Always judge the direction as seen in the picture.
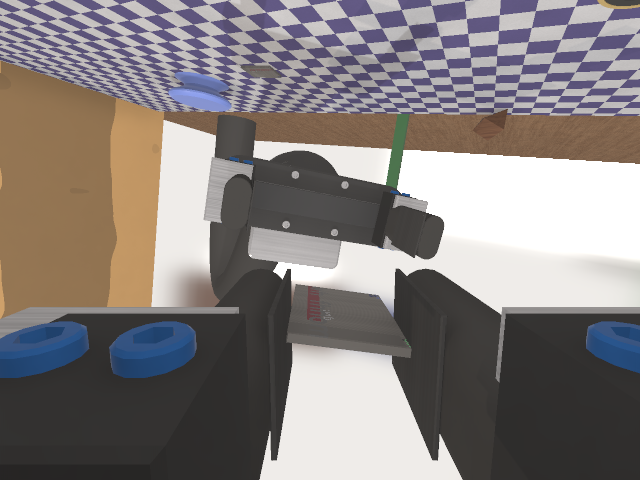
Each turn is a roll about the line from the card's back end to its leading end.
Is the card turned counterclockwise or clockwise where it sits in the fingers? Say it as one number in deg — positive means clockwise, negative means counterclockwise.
8.3

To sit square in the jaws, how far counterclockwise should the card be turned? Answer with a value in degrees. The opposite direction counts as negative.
8.3
